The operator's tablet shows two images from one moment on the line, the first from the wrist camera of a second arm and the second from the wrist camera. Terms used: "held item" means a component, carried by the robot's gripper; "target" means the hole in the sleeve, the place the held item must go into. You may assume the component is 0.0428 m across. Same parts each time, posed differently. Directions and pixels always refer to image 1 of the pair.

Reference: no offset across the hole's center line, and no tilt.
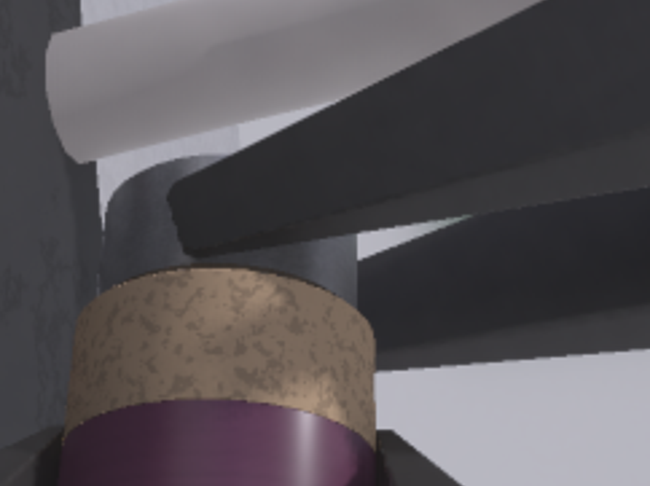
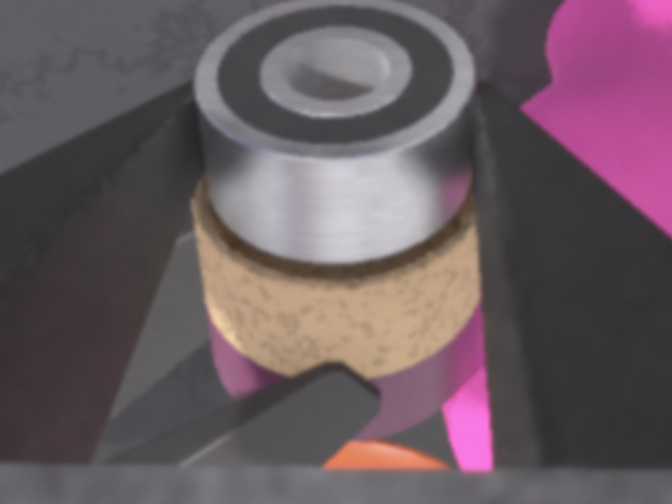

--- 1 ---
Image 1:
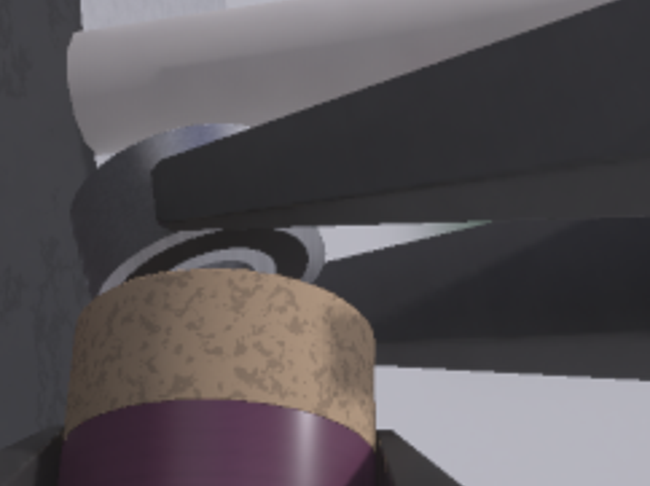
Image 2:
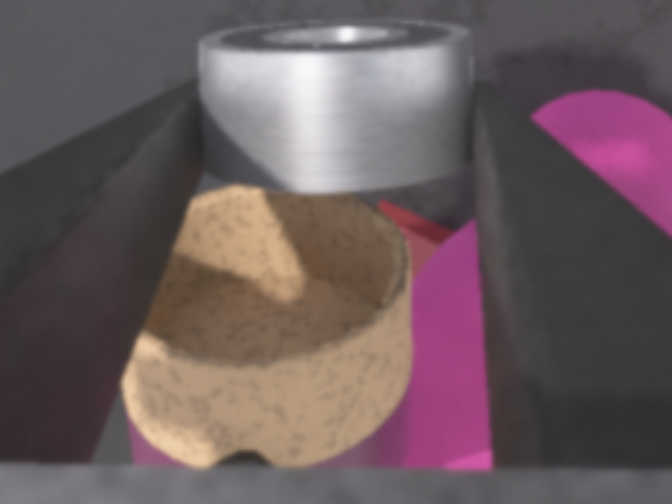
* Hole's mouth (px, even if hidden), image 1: [226, 341]
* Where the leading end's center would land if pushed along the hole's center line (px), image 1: [207, 374]
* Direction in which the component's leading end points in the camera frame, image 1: [0.31, 0.87, -0.39]

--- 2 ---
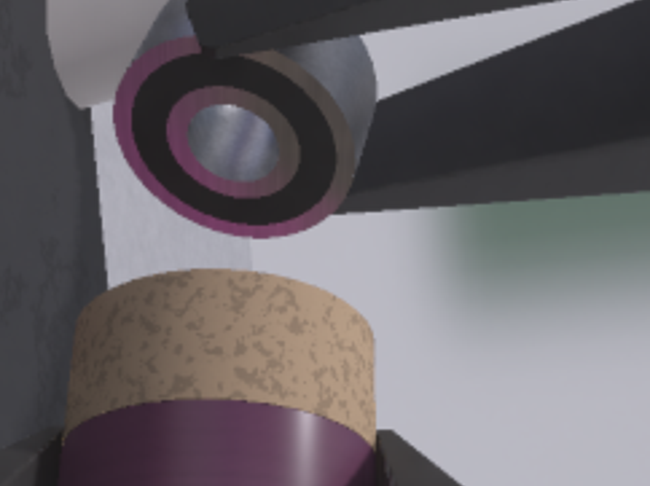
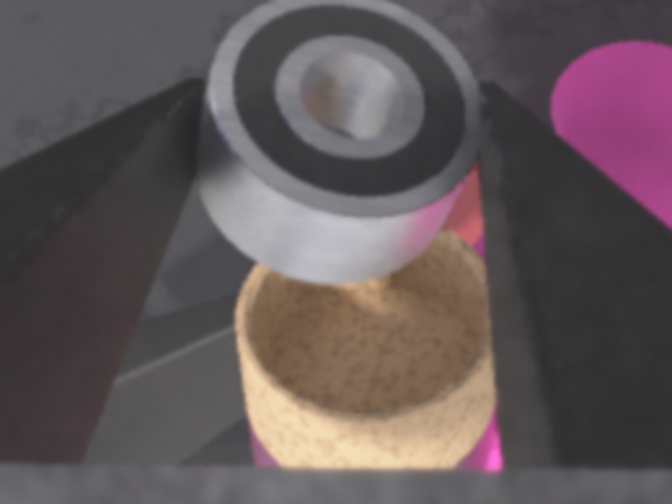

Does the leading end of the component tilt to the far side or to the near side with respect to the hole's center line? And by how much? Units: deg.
Near side, 14.4 degrees
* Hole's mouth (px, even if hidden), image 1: [226, 341]
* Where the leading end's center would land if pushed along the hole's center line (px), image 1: [224, 323]
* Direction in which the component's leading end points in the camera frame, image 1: [-0.22, 0.73, -0.65]

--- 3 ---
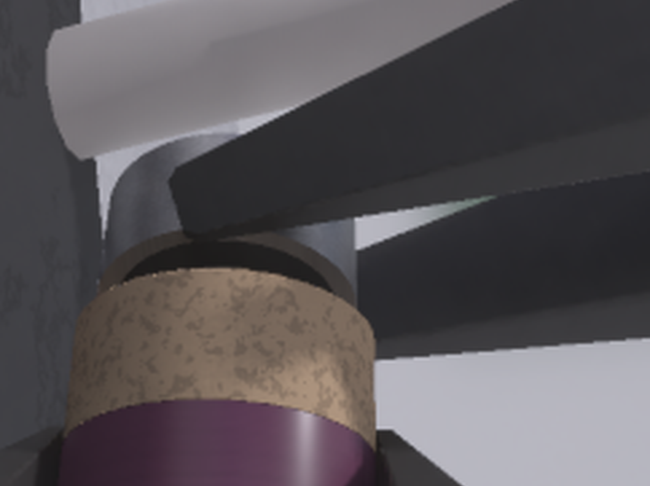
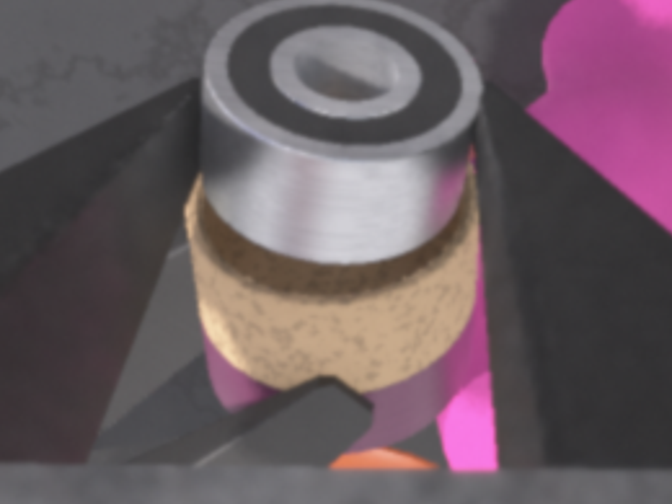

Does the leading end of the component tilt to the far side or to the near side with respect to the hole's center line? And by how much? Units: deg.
Near side, 8.3 degrees
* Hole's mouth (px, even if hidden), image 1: [226, 341]
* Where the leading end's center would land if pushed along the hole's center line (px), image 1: [226, 341]
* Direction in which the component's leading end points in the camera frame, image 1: [0.00, 0.83, -0.56]

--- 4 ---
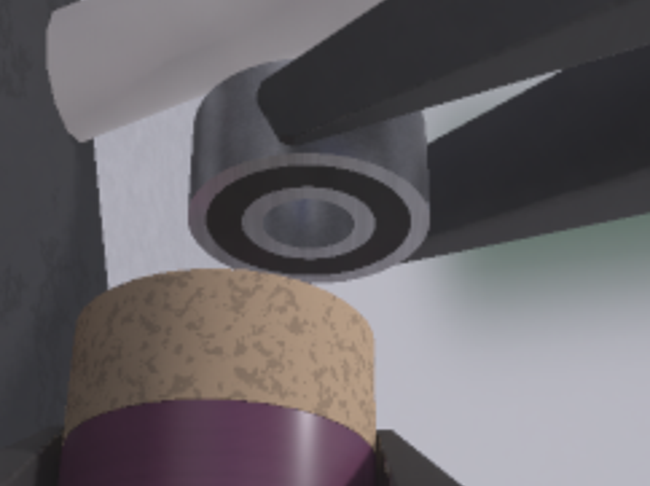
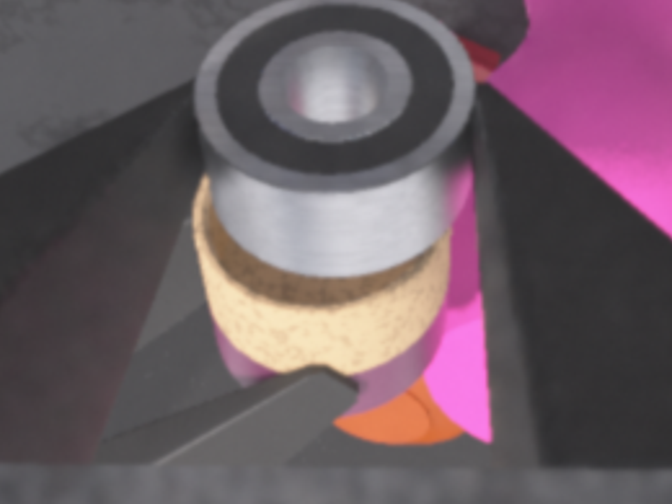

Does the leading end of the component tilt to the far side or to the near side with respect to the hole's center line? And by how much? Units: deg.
0.0 degrees
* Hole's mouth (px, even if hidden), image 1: [226, 341]
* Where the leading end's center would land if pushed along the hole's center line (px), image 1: [306, 357]
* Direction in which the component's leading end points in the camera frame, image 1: [-0.01, 0.90, -0.44]

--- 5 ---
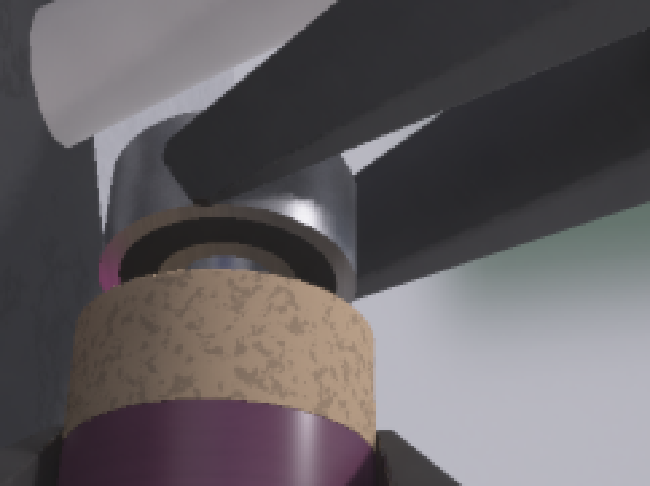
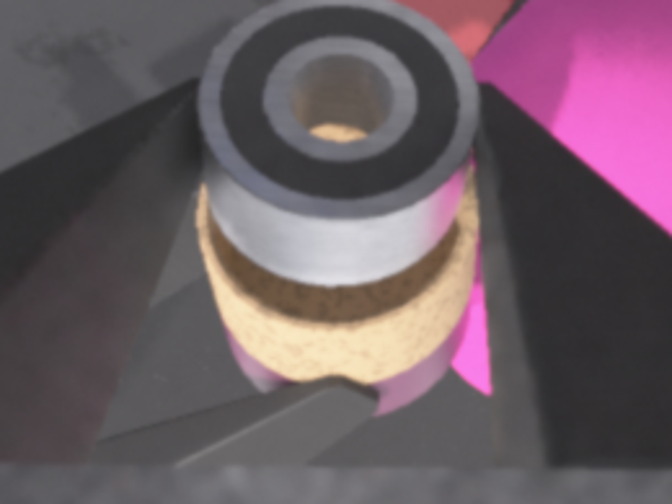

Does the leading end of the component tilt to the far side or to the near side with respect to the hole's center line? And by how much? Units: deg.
Near side, 5.5 degrees
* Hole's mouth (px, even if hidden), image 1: [226, 341]
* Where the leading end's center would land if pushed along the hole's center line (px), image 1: [225, 341]
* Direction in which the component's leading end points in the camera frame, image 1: [-0.02, 0.85, -0.52]
